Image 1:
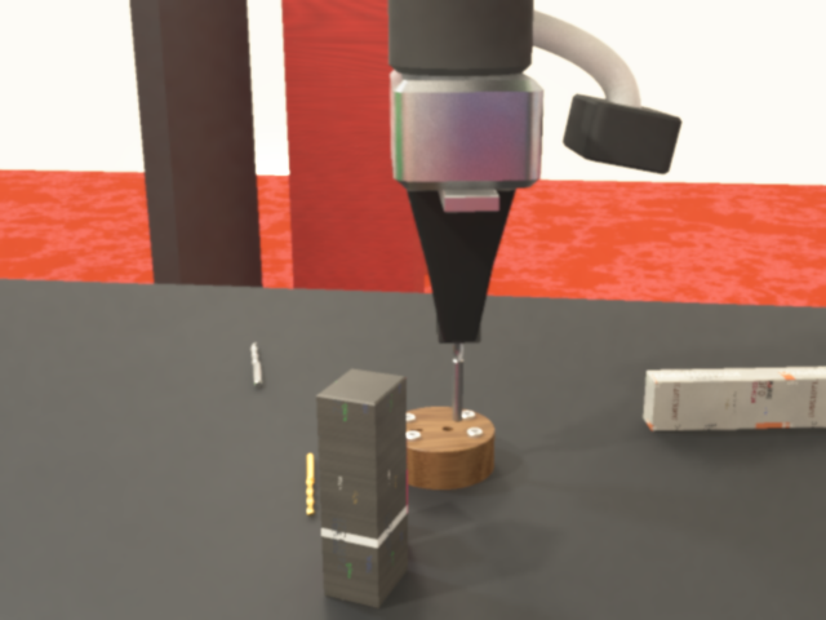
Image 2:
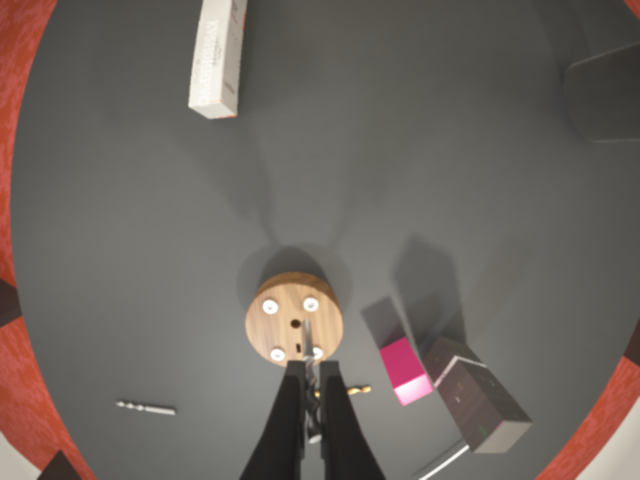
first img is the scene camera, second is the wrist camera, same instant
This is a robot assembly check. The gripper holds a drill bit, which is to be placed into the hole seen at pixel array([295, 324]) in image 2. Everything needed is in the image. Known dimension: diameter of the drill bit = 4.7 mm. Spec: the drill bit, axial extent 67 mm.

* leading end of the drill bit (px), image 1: [457, 420]
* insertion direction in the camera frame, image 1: [0.01, 0.95, 0.30]
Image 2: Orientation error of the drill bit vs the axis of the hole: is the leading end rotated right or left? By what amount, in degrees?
left, 4 degrees
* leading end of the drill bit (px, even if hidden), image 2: [306, 323]
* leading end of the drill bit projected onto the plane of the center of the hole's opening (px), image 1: [457, 433]
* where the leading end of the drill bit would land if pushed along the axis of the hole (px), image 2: [306, 317]
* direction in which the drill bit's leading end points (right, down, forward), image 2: [-0.08, -0.20, 0.98]
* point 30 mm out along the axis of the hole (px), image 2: [291, 359]
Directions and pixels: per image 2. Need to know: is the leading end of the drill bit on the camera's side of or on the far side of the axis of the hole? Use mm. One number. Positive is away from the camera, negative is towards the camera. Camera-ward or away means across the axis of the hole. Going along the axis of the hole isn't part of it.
-4.4
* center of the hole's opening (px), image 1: [448, 428]
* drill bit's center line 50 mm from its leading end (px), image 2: [312, 397]
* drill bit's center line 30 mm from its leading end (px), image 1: [458, 359]
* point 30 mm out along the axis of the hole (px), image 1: [448, 367]
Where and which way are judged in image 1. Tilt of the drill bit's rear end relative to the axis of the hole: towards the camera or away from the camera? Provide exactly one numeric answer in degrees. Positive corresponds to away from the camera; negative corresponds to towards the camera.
-4
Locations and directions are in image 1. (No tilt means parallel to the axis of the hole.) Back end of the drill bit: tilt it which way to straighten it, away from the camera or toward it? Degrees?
Away from the camera, 4°
